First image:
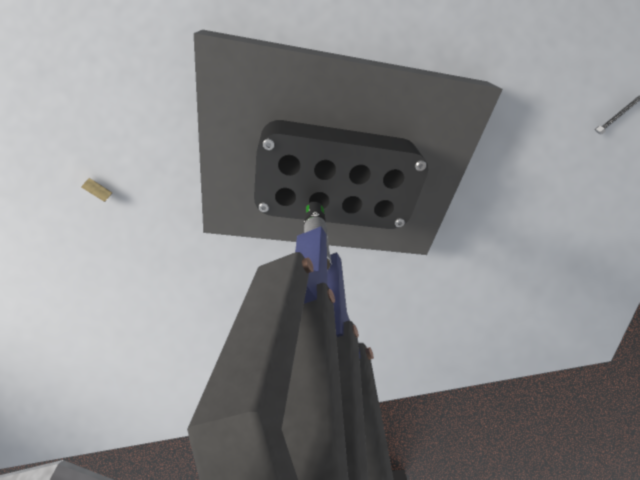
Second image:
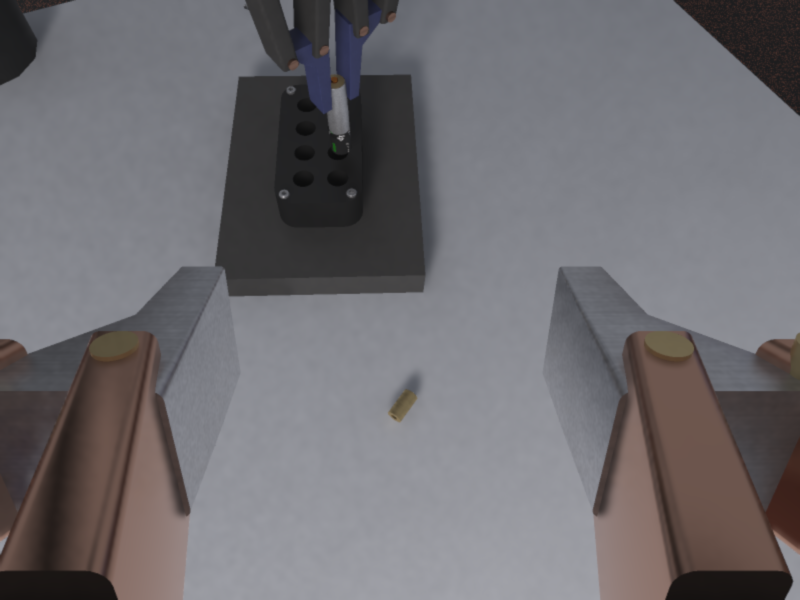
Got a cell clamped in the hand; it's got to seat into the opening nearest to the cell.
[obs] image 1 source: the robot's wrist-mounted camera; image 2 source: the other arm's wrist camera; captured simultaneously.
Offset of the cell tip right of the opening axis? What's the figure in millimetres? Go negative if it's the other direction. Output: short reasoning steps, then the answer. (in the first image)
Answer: Tip at (314,210), opening at (319,201)
Gap along the axis ≈ 6.3 mm
Pushed straight in, it lands at (313,204)
Its miss has a component of 5.9 px left
Scale that way ≈ 1.88 px/mm
Offset = 5.9 / 1.88 = 3.1 mm
=> -3.1

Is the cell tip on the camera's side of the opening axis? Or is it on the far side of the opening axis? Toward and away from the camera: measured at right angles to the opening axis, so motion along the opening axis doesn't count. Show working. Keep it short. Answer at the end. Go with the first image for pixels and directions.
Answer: The first image: tip at (314,210), opening at (319,201)
The second image: tip at (341,147), opening at (337,152)
Let g be the gap along the axis, d the offset away from the first image's camera, and s the offset to the right in the first image
s ≈ -3.1 mm
In the first image it looks 4.5 mm out along the axis: 0.5 g + 0.86 d + 0.01 s = 4.5
In the second image it looks 2.2 mm out along the axis: 0.68 g + 0.12 d + 0.72 s = 2.2
Solving: g = 6.2 mm, d = 1.6 mm
=> far side

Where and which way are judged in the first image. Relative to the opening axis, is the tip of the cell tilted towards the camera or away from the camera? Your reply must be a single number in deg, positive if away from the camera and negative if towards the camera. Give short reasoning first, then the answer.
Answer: If it were straight, the cell would be seen about 32° from end-on
It's seen about 31° from end-on
Its rear end leans 32 - 31 = 1° towards the camera, so its tip points away from the camera
=> +1
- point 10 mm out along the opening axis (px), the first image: (320,211)
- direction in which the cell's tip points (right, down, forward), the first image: [-0.06, -0.58, 0.81]
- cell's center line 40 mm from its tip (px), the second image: (335,88)
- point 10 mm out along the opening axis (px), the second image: (336,139)
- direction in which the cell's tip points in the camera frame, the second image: [0.01, 0.49, 0.87]
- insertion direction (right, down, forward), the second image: [-0.02, 0.49, 0.87]
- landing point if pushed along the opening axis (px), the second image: (342,156)
